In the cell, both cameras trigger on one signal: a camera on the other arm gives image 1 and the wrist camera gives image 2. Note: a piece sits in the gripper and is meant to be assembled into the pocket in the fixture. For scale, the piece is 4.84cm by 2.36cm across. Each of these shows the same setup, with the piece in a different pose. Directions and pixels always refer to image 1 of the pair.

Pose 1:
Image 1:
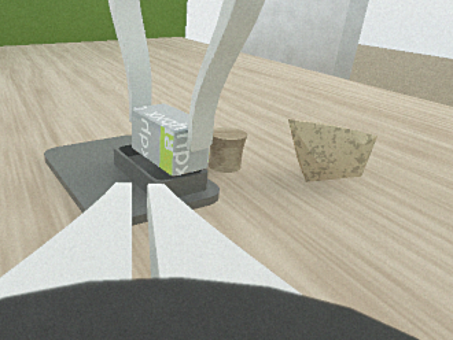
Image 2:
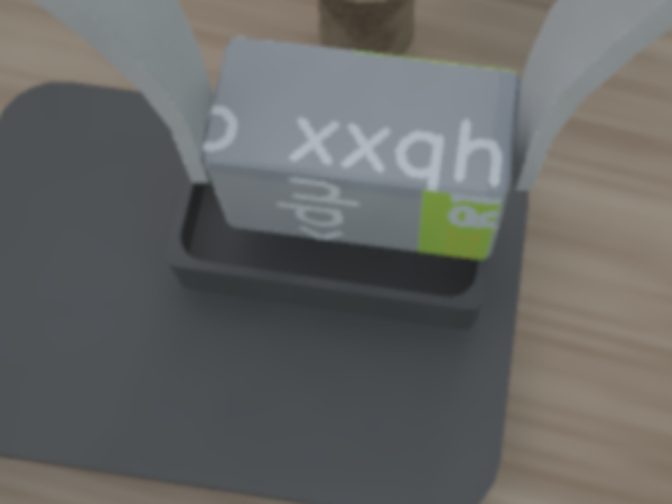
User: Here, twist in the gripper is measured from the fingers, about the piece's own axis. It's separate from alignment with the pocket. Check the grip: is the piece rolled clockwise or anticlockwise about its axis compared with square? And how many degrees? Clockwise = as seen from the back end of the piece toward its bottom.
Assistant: 7° clockwise
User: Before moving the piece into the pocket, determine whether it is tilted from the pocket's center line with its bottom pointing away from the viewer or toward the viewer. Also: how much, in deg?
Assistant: 1° toward
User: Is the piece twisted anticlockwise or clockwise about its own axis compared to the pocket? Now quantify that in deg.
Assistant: 1° anticlockwise
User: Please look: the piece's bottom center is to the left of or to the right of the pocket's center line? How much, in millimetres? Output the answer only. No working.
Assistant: 6 mm right

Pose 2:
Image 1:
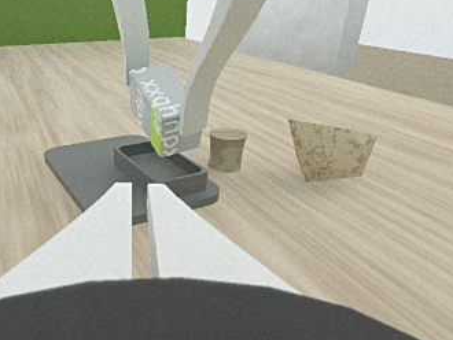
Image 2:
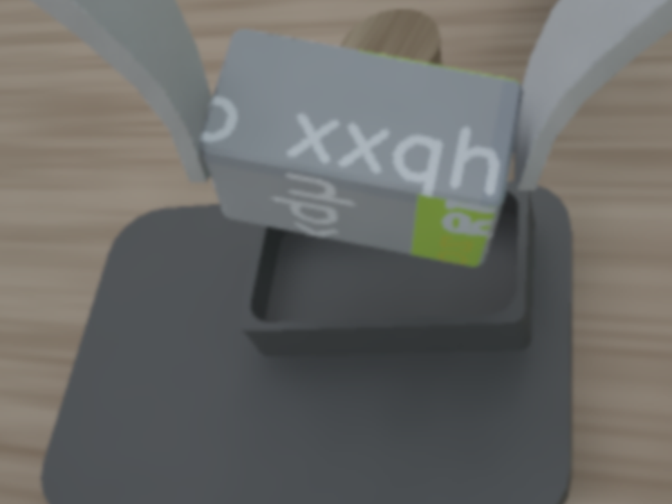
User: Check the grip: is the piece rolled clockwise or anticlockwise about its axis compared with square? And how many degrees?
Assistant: 11° clockwise
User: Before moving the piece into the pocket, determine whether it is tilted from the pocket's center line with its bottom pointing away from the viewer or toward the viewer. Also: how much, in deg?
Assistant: 19° away
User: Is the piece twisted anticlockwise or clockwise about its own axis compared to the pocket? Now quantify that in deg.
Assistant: 7° clockwise
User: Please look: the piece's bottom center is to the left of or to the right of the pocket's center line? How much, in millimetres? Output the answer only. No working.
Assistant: 3 mm right
